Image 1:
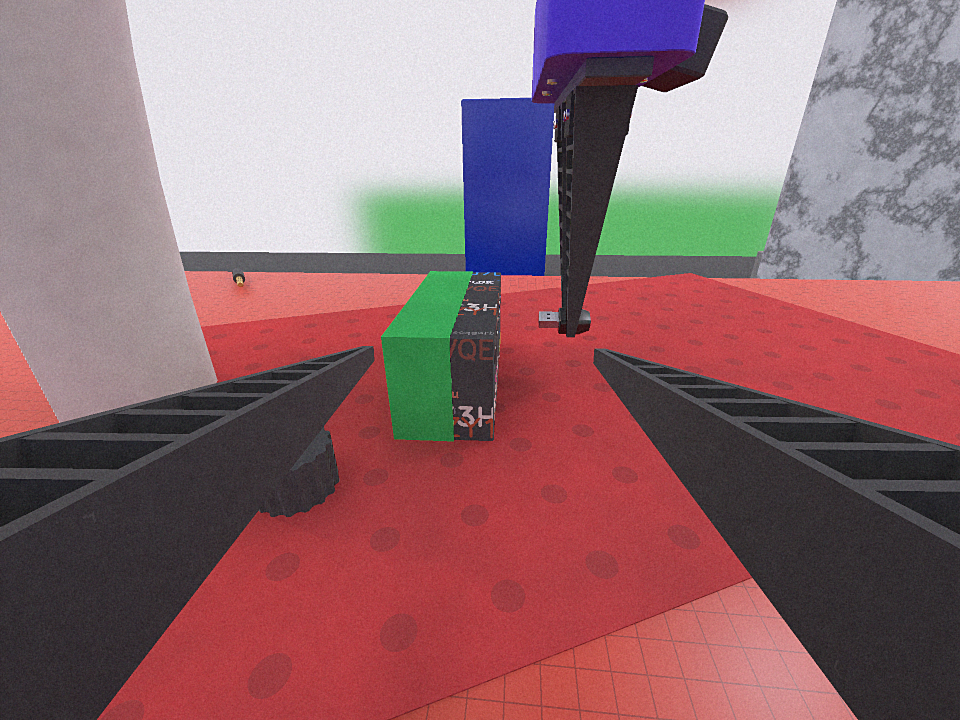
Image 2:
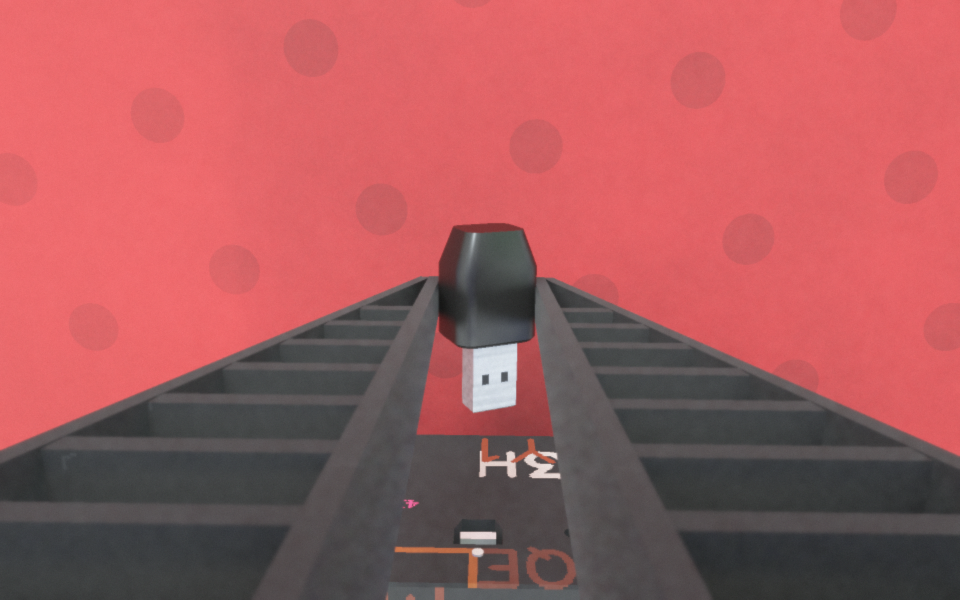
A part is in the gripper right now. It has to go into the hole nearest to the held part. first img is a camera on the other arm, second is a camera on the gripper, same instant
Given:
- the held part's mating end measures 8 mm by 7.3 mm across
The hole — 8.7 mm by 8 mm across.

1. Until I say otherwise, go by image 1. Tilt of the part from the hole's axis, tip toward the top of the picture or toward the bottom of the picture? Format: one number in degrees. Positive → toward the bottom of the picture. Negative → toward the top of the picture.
0.0
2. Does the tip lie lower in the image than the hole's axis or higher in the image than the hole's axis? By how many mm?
Lower, 1 mm
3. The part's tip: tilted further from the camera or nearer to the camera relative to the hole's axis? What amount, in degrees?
Further, 0.1°
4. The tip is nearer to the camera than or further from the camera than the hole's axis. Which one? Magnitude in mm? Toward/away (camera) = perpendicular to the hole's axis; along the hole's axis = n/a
Nearer, 1 mm
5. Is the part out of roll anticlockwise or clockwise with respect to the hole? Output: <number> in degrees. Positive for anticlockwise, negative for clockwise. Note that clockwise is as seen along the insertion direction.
25.5
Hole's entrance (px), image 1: x=498, y=317
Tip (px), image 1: x=538, y=320
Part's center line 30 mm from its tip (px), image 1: x=588, y=321
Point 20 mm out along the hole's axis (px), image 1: x=531, y=318
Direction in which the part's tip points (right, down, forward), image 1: [-1.00, -0.02, 0.07]
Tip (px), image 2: x=485, y=402
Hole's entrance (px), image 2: x=478, y=531
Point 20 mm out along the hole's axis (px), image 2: x=479, y=429
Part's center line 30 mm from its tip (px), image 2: x=487, y=230
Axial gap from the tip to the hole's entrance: 25 mm
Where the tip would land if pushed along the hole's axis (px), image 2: x=483, y=528
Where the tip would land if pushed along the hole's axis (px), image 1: x=498, y=319
